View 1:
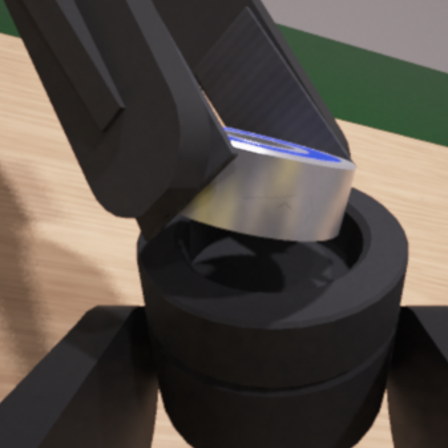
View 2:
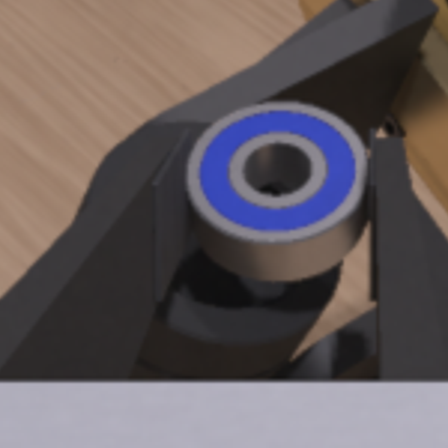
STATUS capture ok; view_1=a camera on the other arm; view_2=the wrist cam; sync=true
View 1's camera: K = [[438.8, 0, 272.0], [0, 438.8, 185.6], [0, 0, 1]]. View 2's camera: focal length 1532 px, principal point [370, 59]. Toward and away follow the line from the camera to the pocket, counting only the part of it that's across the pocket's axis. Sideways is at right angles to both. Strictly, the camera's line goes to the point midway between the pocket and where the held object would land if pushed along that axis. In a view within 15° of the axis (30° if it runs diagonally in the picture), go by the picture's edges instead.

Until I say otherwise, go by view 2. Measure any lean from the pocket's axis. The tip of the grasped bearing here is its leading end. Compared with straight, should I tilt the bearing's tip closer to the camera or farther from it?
Closer to the camera.

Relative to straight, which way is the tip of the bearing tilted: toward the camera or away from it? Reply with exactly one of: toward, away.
away

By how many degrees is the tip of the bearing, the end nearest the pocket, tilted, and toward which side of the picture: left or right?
21° to the right

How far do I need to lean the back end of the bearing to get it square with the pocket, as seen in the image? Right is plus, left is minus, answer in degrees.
21°

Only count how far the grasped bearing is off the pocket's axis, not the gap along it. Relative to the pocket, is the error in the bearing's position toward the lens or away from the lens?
Away from the lens

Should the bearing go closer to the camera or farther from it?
Closer

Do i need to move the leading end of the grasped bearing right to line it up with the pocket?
No
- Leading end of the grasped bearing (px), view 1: [241, 204]
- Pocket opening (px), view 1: [272, 227]
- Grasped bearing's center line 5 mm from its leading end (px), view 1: [252, 158]
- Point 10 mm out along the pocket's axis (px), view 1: [272, 150]
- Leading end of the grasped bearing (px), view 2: [280, 207]
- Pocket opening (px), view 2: [219, 225]
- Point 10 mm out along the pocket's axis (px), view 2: [247, 175]
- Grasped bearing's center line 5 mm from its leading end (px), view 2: [278, 180]
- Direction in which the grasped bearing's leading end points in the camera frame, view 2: [0.00, 0.69, 0.72]
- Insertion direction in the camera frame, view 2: [-0.39, 0.64, 0.67]
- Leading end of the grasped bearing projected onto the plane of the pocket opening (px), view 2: [263, 235]
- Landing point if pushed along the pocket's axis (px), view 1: [243, 249]
